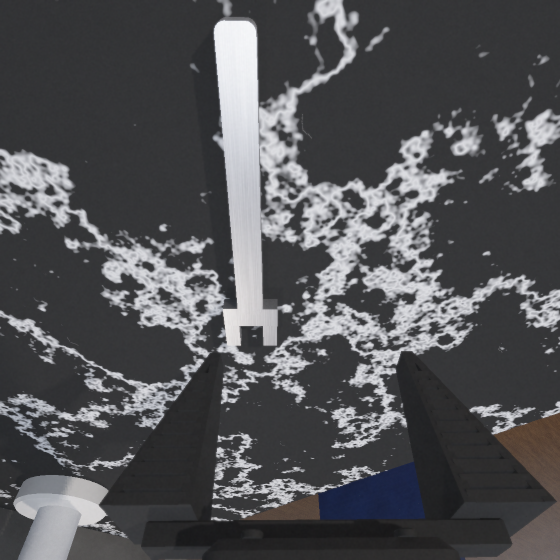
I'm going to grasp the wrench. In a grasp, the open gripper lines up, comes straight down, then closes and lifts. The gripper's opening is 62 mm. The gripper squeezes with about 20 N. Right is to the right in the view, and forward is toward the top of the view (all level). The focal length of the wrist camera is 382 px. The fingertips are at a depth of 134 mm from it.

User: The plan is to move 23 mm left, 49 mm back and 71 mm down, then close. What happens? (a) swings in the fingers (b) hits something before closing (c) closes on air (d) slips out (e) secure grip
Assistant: e

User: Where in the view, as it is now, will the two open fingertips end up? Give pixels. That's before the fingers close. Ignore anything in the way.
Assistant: (203, 311) and (311, 310)

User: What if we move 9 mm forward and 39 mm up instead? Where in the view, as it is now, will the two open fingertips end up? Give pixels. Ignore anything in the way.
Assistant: (202, 464) and (441, 462)

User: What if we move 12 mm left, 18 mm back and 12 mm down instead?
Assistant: (201, 363) and (353, 362)

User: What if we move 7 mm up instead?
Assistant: (219, 379) and (403, 378)
